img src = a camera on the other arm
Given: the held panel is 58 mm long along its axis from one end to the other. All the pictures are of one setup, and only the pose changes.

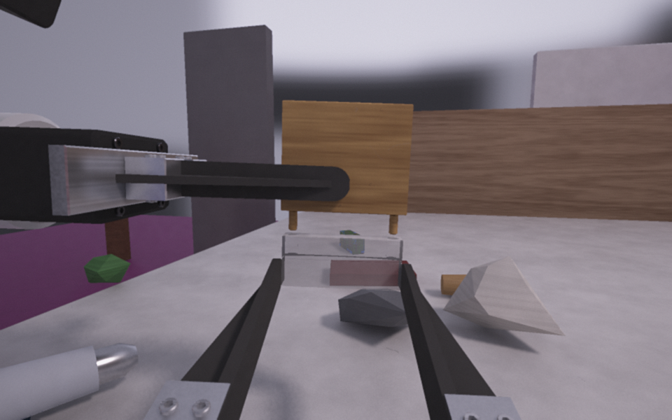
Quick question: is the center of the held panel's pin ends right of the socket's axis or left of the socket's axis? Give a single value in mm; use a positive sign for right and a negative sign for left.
0.0

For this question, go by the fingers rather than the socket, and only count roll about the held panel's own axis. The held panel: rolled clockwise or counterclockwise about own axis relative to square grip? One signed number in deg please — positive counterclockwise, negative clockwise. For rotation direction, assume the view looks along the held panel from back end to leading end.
0

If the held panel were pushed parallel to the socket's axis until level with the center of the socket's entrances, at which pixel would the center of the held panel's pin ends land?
(342, 236)

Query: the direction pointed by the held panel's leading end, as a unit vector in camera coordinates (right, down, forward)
[-0.04, 0.99, 0.12]

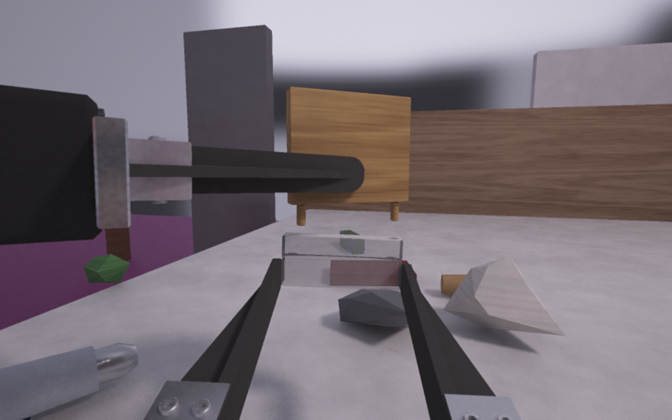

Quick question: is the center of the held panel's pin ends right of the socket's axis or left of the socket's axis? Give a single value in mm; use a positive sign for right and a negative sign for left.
3.2

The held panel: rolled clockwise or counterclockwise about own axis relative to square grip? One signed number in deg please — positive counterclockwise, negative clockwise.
-11

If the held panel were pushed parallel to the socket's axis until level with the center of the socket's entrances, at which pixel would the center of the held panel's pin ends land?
(349, 236)

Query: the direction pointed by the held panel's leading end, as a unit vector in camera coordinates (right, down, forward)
[0.00, 0.99, 0.10]

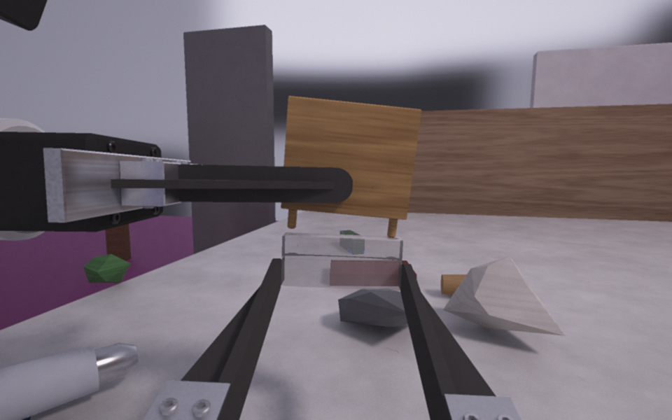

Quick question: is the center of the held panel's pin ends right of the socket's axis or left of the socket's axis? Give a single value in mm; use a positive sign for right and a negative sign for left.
-0.5

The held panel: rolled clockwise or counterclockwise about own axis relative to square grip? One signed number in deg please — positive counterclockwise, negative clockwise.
0

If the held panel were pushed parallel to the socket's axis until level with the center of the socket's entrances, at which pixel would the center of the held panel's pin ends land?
(341, 236)

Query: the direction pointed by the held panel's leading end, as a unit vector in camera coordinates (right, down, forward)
[-0.10, 0.98, 0.18]

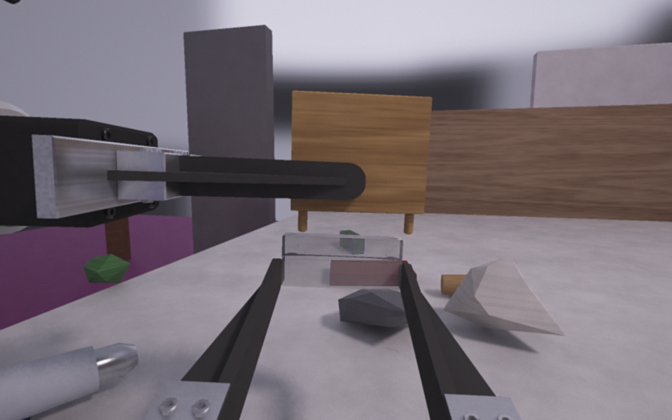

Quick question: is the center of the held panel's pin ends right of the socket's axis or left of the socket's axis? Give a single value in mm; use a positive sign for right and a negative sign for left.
5.9

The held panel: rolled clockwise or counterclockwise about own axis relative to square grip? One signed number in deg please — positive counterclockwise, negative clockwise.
0

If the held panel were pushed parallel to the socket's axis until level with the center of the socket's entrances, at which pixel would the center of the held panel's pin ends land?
(355, 240)

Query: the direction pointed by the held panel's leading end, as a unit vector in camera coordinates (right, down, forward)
[-0.04, 0.99, 0.15]

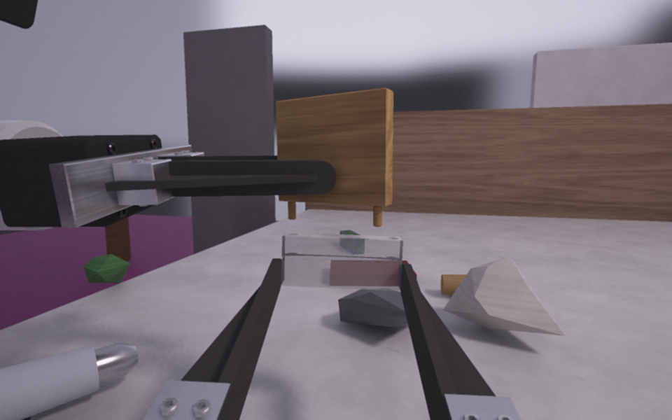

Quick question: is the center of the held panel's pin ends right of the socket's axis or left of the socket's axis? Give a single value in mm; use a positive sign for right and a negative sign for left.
-5.2

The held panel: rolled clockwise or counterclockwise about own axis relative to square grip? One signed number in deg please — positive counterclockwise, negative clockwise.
-28

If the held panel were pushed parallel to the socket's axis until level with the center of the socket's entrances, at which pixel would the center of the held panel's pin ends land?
(331, 234)

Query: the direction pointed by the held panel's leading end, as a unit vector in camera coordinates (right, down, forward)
[0.01, 0.99, 0.12]

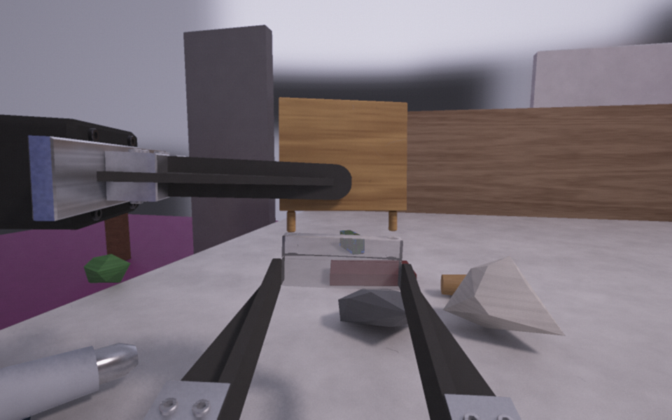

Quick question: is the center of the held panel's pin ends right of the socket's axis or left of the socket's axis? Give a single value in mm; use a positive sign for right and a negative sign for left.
0.1

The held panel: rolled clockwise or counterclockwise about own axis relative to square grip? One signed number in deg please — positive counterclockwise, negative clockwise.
-2

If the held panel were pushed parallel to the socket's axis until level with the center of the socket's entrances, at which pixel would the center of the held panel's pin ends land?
(342, 237)

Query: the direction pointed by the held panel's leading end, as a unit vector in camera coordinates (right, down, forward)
[0.00, 1.00, 0.03]

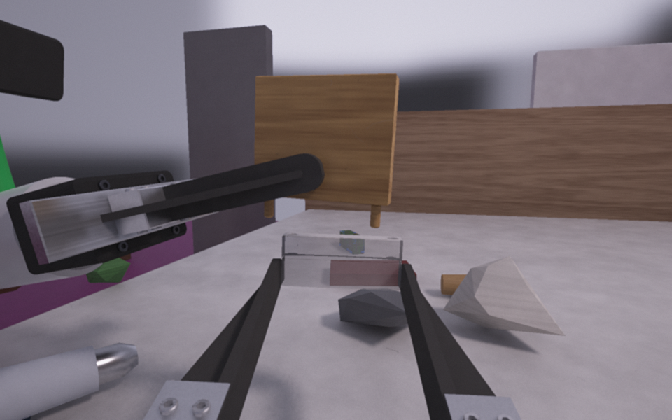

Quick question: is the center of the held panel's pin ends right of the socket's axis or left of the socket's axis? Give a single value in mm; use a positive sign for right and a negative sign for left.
-10.4

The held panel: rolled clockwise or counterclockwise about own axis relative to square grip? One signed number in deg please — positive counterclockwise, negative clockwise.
-1

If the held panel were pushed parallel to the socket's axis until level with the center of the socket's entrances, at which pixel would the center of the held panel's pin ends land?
(318, 242)

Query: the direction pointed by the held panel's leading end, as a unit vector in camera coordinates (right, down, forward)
[-0.05, 0.99, 0.14]

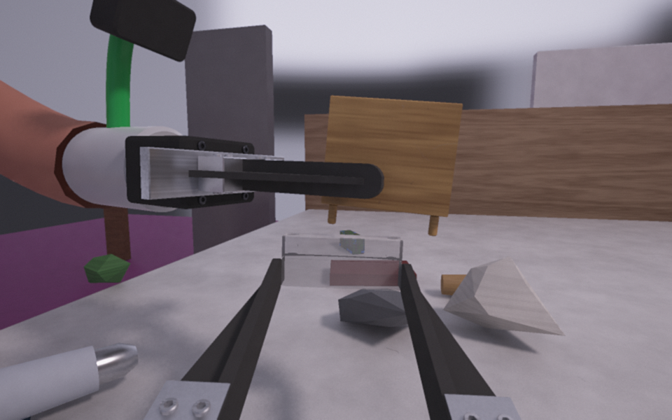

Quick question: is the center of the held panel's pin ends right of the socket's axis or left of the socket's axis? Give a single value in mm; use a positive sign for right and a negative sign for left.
17.6

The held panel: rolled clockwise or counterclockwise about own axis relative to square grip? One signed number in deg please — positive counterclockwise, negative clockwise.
17

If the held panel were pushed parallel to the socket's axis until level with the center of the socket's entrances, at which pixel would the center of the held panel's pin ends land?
(380, 237)

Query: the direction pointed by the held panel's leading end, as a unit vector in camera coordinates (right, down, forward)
[-0.09, 0.99, 0.12]
